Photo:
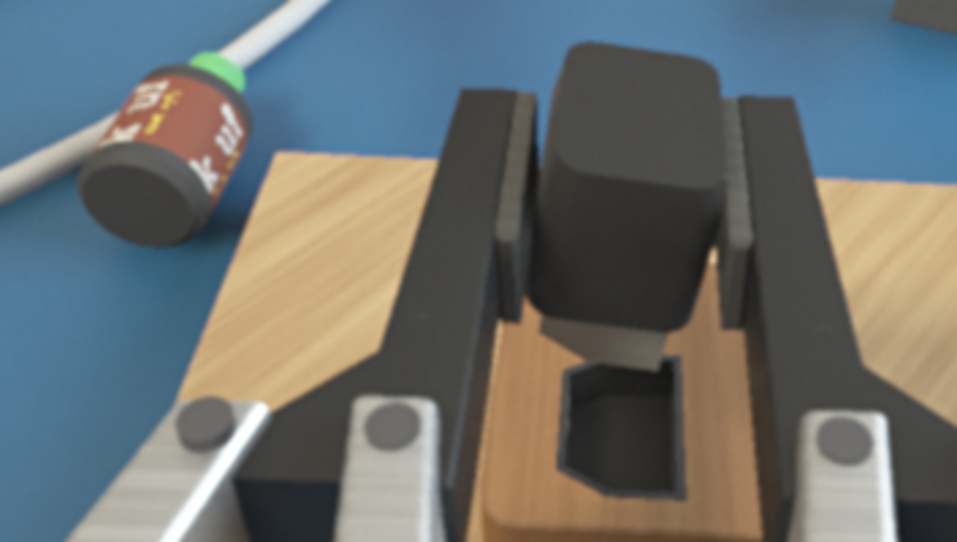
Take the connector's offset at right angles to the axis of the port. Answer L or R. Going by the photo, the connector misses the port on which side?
L
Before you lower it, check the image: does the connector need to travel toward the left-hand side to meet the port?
No
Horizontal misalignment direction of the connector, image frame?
left
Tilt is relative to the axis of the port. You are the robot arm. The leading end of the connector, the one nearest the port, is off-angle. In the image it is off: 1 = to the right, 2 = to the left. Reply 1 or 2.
2
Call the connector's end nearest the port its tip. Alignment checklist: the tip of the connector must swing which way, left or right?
right
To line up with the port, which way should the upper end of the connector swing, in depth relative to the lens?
Away from the lens
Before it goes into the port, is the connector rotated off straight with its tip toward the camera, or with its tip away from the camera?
It's rotated with its tip away from the camera.
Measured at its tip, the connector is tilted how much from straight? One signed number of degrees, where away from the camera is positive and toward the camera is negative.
+1.7°
